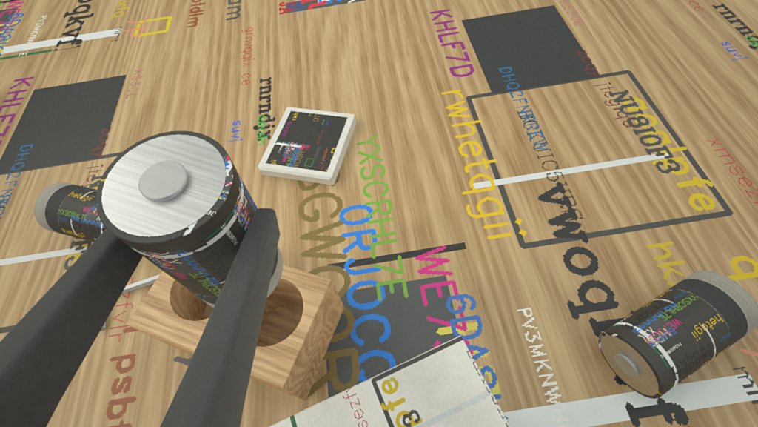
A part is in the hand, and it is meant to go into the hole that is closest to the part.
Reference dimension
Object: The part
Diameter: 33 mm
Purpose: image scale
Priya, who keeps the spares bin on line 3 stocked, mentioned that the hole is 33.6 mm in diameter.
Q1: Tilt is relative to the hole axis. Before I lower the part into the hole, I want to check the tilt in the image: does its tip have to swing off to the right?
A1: Yes
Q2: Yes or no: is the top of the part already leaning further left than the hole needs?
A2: no
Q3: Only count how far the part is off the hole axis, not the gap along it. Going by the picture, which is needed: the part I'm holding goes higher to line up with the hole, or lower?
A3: lower
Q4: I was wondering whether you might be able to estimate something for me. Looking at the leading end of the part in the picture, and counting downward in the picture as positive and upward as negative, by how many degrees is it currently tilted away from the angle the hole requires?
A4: -4°
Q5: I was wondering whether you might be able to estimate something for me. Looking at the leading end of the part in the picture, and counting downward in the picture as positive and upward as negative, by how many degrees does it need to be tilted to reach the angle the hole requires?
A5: +4°
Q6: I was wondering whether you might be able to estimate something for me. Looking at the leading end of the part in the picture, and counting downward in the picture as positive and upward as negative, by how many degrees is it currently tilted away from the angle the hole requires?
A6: -4°
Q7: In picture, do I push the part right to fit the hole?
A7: No
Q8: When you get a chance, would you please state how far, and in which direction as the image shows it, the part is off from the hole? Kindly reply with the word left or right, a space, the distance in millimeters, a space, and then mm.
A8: right 3.2 mm
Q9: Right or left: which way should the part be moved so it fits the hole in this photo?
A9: left
